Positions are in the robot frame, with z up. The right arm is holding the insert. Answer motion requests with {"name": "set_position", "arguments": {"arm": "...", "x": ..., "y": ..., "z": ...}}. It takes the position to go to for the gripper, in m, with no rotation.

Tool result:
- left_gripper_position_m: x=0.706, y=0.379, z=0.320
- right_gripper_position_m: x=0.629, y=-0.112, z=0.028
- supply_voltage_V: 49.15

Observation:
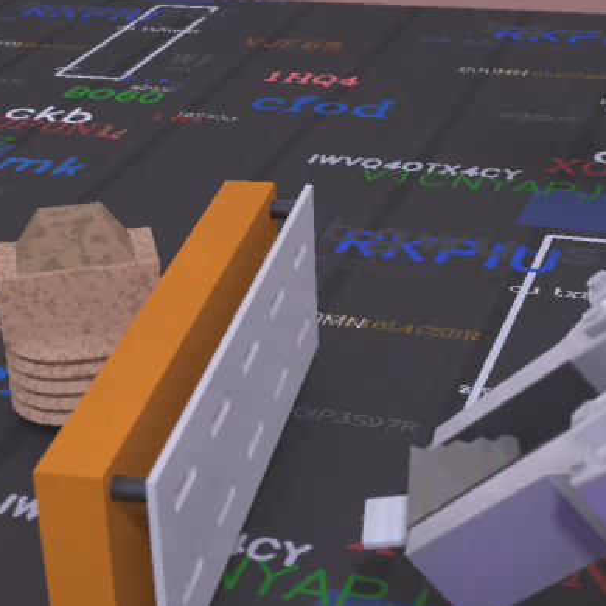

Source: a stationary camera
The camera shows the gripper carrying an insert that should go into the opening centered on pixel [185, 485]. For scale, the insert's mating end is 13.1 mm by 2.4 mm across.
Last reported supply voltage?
49.15 V
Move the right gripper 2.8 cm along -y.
{"name": "set_position", "arguments": {"arm": "right", "x": 0.629, "y": -0.140, "z": 0.028}}
